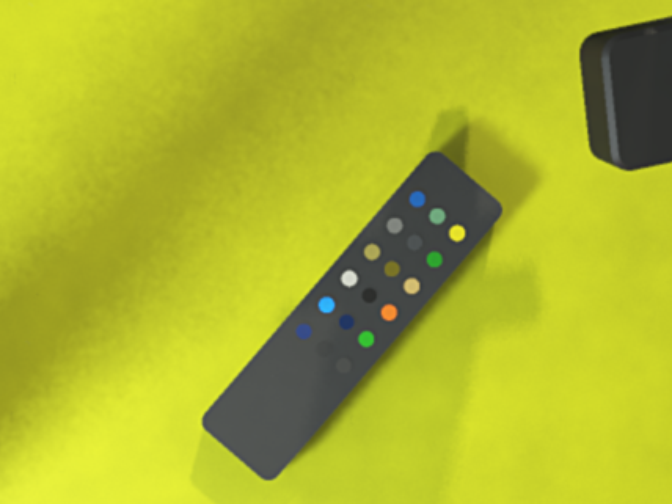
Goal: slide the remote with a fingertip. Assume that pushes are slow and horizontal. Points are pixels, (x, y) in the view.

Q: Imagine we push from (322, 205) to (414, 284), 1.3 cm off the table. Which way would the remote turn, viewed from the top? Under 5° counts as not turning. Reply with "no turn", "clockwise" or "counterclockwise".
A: clockwise
